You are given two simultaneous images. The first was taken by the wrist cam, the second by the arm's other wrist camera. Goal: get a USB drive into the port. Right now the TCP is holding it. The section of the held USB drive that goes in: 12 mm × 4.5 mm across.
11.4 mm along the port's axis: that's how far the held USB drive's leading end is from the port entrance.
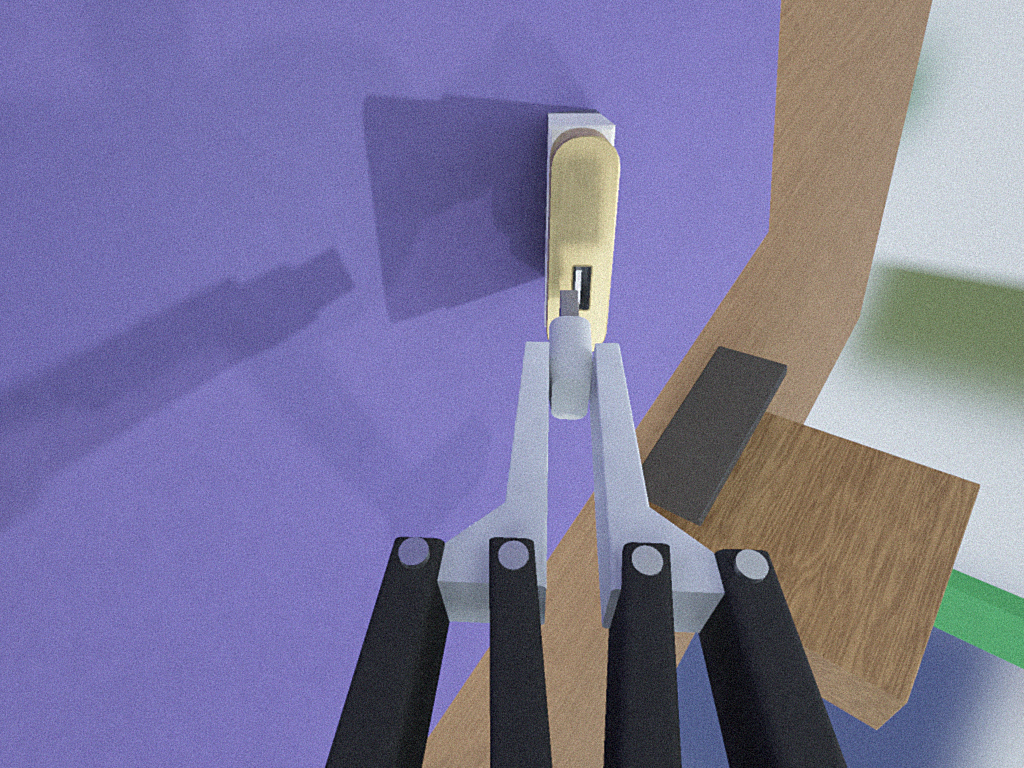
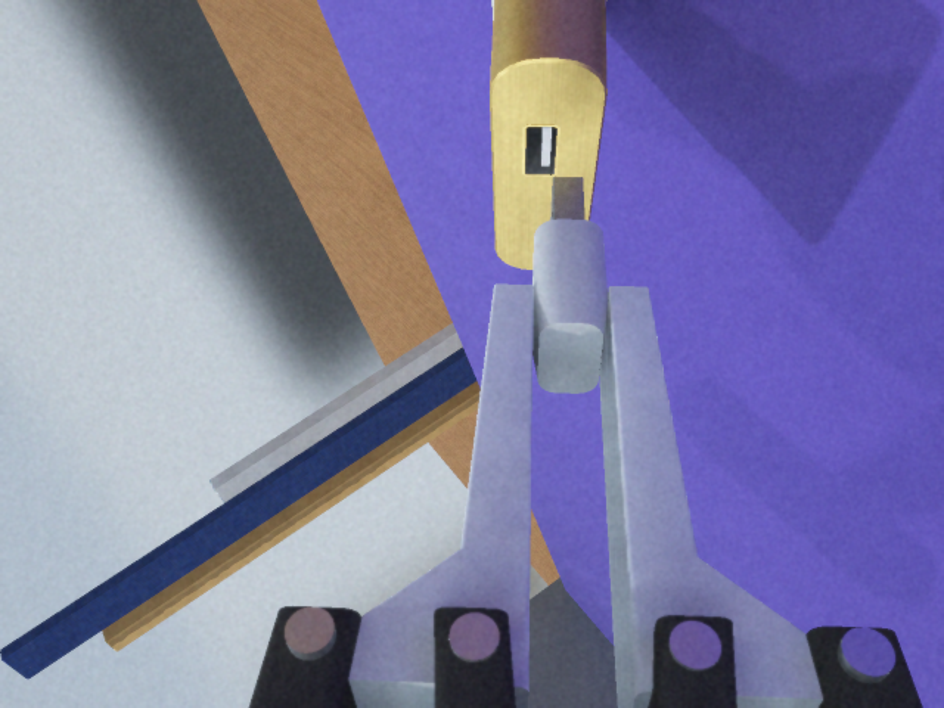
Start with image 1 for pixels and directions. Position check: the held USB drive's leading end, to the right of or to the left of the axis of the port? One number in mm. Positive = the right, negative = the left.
-4.1
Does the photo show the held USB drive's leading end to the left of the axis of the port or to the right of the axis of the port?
left
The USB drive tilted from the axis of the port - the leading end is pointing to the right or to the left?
right
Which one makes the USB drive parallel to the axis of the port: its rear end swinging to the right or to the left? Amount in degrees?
right, 3.1°
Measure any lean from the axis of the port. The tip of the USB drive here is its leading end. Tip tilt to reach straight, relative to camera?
17.8° away from the camera.
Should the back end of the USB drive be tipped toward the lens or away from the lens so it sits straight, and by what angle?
Toward the lens, 17.8°
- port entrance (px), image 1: (581, 288)
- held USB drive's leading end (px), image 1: (568, 308)
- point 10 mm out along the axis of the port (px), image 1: (583, 301)
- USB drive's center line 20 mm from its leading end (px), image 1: (569, 363)
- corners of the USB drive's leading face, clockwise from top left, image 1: (560, 289), (578, 289), (575, 325), (558, 325)
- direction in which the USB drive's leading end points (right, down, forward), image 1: [0.05, -0.74, 0.67]
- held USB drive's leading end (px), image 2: (565, 208)
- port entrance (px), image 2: (540, 151)
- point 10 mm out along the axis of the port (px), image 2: (539, 204)
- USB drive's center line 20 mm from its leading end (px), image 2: (568, 300)
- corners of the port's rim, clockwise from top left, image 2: (525, 126), (557, 126), (554, 174), (525, 174)
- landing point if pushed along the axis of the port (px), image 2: (566, 146)
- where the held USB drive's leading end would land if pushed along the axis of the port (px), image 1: (566, 292)
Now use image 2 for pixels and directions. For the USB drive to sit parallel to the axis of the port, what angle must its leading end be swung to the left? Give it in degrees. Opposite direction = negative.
-0.8
